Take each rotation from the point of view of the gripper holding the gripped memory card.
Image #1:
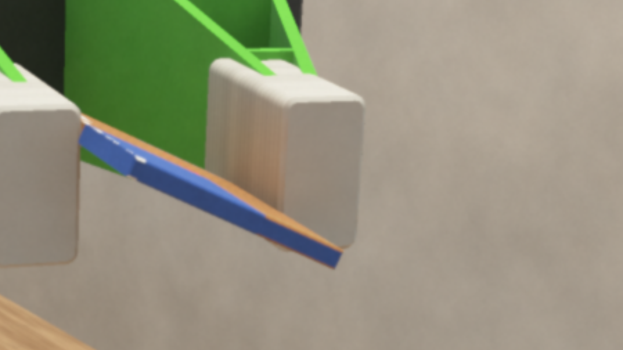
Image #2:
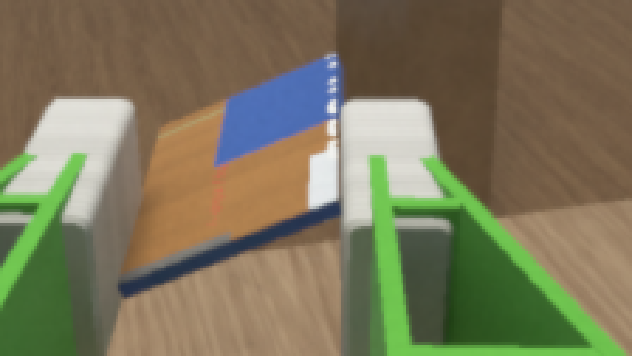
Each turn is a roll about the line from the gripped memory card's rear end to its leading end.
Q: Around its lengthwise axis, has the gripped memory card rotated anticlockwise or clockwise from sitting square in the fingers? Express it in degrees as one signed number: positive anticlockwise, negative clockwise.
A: 25

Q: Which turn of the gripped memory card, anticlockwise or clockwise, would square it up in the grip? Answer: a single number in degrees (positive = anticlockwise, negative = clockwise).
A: -25
